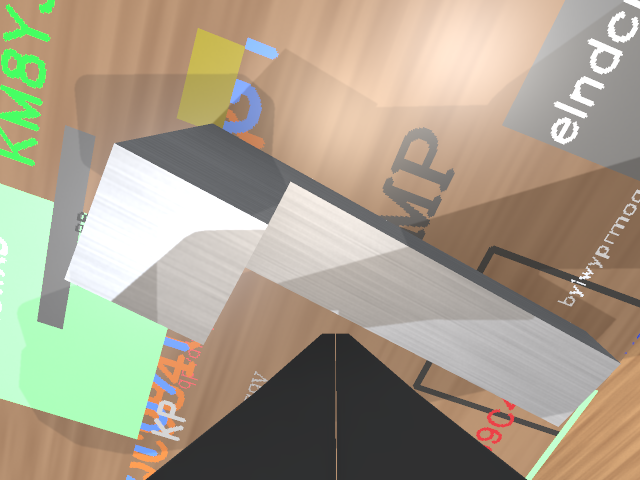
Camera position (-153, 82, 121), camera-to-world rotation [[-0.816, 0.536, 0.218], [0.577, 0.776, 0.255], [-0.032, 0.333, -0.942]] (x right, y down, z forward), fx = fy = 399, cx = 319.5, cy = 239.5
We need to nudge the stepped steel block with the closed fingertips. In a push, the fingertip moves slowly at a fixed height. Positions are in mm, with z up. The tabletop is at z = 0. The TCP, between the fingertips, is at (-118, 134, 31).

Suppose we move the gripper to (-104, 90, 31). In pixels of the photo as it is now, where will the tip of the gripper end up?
(186, 250)

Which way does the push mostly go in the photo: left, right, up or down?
left

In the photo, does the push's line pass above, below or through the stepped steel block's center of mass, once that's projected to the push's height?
Below it

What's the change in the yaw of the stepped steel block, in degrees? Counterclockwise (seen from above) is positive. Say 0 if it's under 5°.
-12

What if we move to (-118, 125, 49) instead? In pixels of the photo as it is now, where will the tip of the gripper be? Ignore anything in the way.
(311, 366)

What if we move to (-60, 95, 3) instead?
(128, 300)

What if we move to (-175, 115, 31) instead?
(498, 164)

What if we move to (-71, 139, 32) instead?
(213, 437)

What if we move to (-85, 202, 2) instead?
(365, 466)
